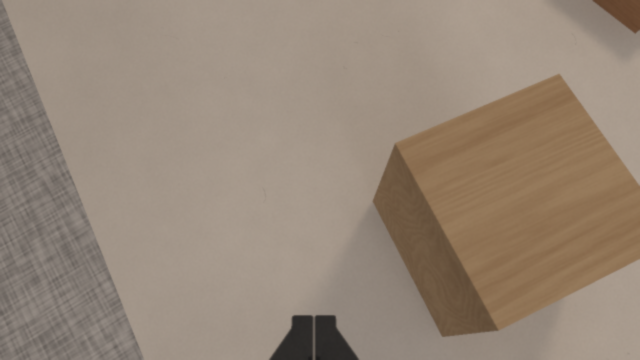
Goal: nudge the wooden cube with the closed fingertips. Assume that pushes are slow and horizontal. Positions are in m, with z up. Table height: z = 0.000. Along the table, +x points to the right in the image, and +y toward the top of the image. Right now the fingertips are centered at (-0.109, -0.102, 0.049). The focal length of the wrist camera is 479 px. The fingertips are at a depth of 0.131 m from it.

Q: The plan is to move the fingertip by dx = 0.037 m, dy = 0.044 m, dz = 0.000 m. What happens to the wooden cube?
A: It slides, and turns clockwise by about 15° (seen from above).

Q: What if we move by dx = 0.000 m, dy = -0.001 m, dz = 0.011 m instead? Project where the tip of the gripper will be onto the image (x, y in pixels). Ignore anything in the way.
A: (313, 326)

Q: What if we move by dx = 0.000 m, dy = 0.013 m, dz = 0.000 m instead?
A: (314, 276)
